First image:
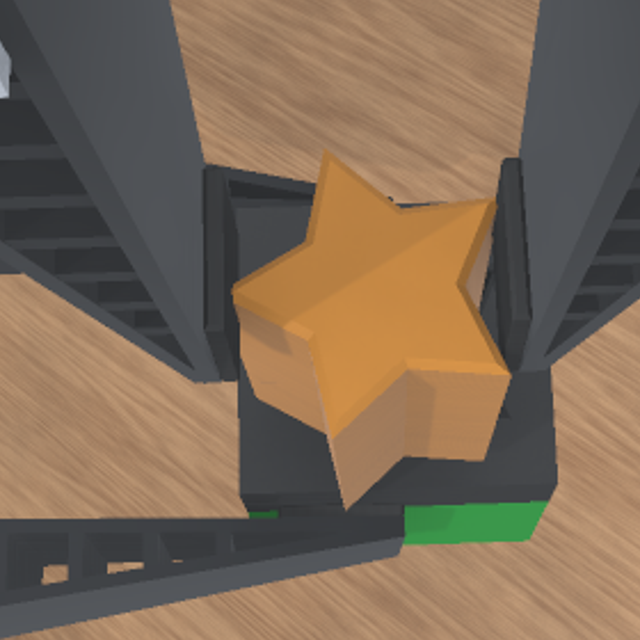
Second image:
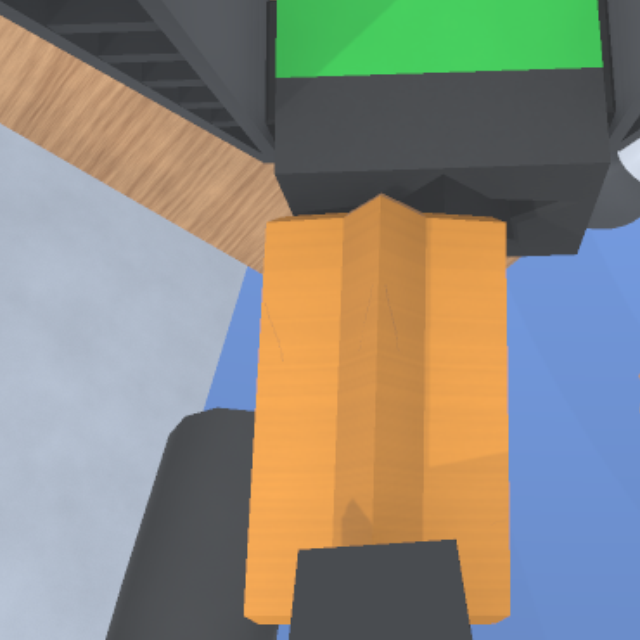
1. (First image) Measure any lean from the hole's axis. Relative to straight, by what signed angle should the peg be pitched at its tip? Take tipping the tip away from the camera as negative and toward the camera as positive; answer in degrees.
+2°

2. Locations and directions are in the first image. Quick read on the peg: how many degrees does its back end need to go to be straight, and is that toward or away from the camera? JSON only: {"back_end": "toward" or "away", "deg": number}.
{"back_end": "away", "deg": 2}

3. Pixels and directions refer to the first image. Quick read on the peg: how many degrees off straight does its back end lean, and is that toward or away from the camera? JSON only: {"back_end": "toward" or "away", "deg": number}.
{"back_end": "toward", "deg": 2}

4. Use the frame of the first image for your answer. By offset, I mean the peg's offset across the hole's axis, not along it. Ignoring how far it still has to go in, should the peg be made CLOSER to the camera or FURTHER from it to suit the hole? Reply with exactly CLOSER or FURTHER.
FURTHER

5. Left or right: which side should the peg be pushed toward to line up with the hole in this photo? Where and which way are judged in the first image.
right
